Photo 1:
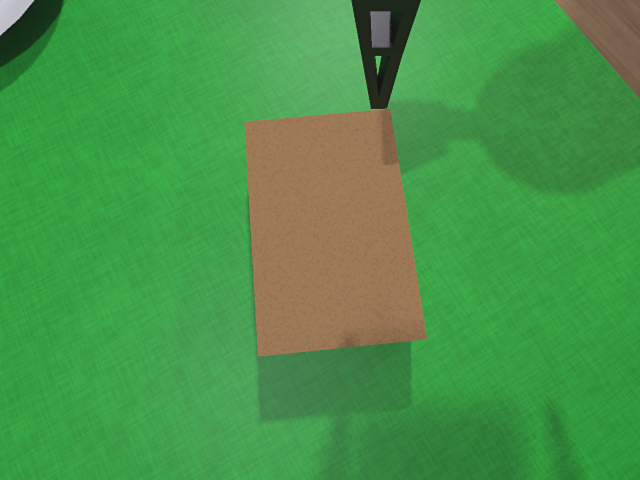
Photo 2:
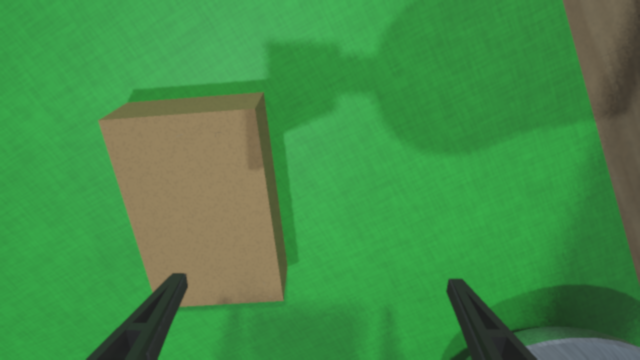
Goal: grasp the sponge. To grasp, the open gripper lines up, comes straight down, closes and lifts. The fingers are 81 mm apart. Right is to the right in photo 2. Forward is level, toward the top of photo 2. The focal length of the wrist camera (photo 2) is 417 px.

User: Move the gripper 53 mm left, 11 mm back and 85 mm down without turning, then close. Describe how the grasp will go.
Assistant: It's held firmly, and lifts cleanly.

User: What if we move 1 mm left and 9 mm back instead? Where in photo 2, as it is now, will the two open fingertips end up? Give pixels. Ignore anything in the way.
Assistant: (187, 301) and (440, 306)

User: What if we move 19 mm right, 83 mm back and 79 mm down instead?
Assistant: (281, 308) and (423, 310)
